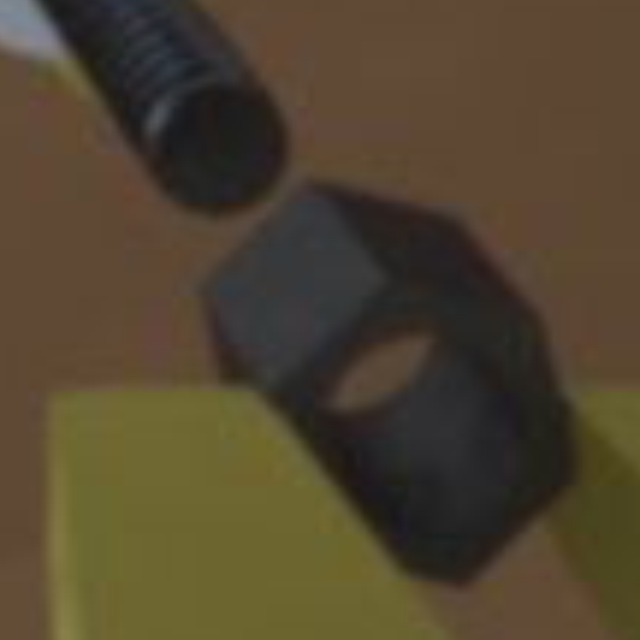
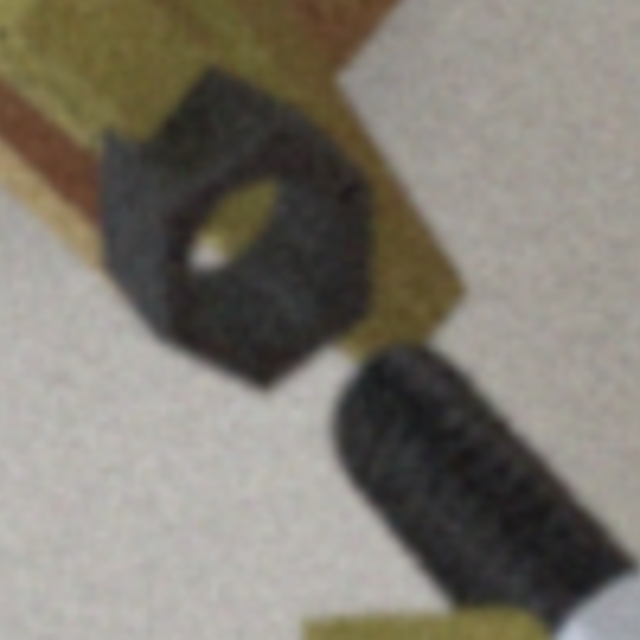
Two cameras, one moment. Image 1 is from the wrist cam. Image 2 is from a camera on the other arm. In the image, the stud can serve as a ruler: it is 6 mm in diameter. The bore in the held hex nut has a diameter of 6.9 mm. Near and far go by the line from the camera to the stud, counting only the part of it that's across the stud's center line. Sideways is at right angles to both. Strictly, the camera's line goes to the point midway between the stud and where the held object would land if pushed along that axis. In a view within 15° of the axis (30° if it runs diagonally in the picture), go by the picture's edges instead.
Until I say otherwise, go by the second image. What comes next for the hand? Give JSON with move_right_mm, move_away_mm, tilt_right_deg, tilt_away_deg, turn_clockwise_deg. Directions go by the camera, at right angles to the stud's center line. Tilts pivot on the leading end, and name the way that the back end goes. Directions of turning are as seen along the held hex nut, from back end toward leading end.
{"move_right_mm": 0.0, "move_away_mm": 0.0, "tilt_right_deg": 0, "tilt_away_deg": 0, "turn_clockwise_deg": 0}
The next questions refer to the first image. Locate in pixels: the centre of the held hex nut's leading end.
[340, 316]
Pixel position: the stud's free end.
[220, 149]
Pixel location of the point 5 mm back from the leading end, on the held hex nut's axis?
[423, 433]
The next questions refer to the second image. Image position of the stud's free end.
[397, 416]
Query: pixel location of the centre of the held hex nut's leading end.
[269, 266]
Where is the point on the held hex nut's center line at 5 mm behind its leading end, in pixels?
[203, 188]
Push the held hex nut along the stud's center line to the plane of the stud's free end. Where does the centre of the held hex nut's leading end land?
[398, 416]
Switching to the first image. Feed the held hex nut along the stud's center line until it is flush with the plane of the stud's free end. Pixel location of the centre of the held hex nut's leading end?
[221, 150]
